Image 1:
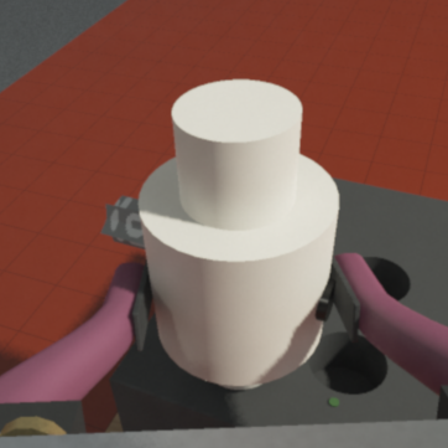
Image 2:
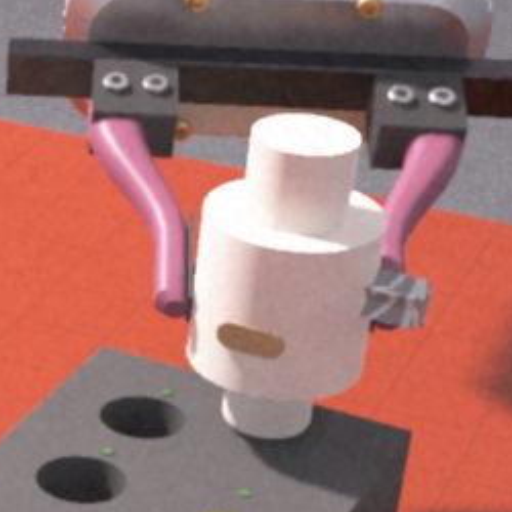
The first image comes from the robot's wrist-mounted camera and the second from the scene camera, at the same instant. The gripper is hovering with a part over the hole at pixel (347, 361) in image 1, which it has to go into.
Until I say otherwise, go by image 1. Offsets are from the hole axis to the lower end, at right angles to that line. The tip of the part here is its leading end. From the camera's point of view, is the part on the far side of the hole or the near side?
The near side
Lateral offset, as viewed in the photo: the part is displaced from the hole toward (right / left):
Left
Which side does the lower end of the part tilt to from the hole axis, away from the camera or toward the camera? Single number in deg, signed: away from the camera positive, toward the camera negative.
-0.4
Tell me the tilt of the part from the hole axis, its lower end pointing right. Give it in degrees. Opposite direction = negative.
0.3
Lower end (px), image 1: (239, 359)
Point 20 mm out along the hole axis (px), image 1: (361, 297)
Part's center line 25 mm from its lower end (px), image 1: (238, 274)
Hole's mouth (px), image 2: (142, 417)
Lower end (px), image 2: (265, 417)
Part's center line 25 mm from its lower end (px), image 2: (282, 301)
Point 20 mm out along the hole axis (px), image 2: (151, 325)
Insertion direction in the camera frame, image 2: [-0.01, 0.86, 0.51]
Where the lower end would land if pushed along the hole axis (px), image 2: (264, 425)
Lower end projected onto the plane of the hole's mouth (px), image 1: (239, 364)
